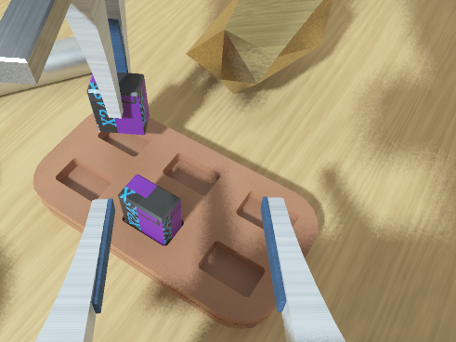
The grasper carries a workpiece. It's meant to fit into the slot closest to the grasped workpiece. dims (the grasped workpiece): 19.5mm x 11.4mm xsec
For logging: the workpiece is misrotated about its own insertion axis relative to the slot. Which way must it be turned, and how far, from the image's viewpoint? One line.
clockwise 27 degrees
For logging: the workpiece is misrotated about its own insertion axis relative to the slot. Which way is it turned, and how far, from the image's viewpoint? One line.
counterclockwise 27 degrees
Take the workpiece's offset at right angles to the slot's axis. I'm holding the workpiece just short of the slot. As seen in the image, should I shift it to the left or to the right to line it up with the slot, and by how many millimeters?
To the left, 1 mm
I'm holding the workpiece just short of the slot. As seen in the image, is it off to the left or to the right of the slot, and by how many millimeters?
To the right, 1 mm
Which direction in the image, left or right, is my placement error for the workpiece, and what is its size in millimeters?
Right, 1 mm
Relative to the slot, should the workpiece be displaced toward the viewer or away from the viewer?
Away from the viewer
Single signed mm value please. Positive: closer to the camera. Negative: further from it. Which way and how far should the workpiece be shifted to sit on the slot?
-1
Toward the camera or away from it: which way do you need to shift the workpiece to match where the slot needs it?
Away
